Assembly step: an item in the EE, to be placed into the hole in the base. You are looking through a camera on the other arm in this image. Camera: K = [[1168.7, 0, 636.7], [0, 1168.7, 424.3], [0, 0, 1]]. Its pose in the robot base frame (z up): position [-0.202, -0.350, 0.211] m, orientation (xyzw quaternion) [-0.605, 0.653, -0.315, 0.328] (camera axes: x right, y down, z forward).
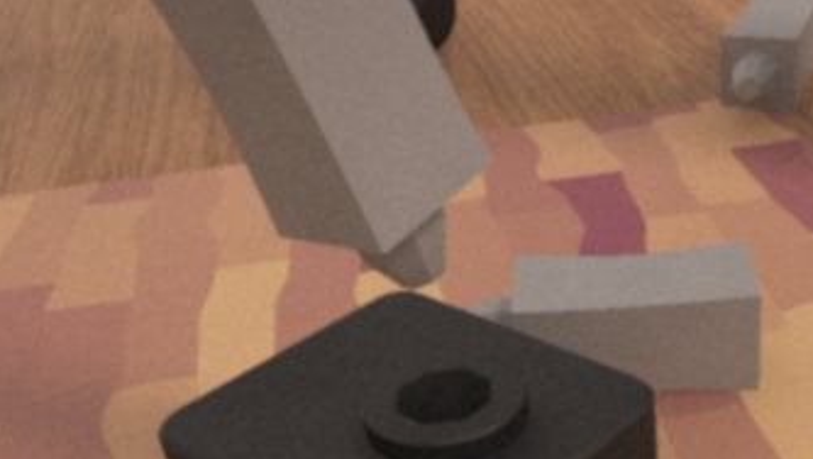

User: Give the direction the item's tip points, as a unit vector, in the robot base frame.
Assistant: [0.04, -0.26, -0.96]

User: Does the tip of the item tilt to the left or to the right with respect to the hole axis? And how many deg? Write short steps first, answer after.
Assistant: Tip at (423, 275)
50 mm back along its center line: (306, 44)
If it were straight, that would be at (380, 25)
The difference has a component of 76.9 px to the left
At about 5.77 px/mm, that's 76.9 / 5.77 = 13.3 mm
Its top leans asin(13.3 / 50) = 15° that way, so its tip points to the right
Answer: 15 deg right

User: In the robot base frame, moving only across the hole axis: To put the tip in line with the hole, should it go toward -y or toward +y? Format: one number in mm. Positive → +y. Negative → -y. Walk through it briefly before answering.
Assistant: Move to the right ≈ -0.1 mm, along [0.17, -0.98, 0.00]
Move further from the camera ≈ -1.0 mm, along [0.98, 0.17, 0.00]
y: -0.1 × -0.98 + -1.0 × 0.17 = -0.1 mm
Answer: -0.1

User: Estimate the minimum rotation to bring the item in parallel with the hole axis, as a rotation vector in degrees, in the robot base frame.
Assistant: [15, 3, 0]

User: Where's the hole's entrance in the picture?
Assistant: (444, 394)

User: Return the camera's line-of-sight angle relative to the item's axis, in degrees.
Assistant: 64

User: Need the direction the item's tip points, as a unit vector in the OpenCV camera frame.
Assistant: [0.30, 0.74, 0.61]

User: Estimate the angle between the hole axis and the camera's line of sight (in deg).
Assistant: 57

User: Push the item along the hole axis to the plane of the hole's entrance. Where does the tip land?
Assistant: (444, 391)

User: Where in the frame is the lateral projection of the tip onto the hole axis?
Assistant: (423, 277)
